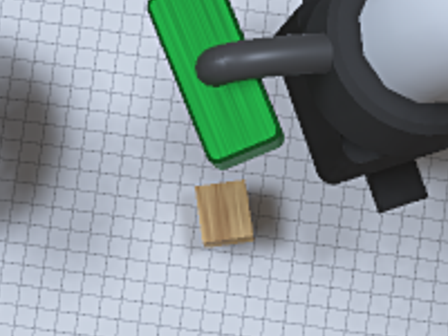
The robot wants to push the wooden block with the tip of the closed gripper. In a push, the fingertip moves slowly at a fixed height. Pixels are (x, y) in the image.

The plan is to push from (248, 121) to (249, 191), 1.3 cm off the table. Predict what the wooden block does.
It slides, and turns clockwise by about 30° (seen from above).

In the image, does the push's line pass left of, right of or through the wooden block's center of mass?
Right of it

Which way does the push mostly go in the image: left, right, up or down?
down
